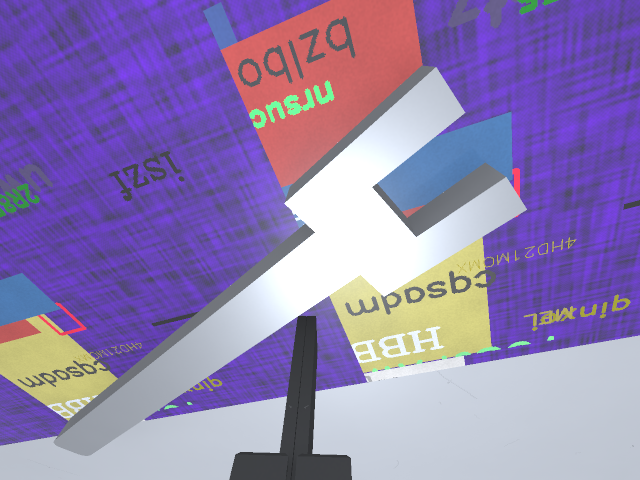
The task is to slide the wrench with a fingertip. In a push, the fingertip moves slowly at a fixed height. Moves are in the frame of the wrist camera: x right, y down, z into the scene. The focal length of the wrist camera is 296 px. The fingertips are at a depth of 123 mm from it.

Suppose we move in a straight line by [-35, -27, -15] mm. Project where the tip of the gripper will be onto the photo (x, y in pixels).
[210, 272]

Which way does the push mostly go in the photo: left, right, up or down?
left

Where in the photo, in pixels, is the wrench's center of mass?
[217, 334]

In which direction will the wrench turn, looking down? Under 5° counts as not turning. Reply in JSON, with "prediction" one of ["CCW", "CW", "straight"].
{"prediction": "CCW"}

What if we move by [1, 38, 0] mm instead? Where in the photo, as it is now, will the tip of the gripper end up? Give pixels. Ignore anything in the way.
[310, 423]
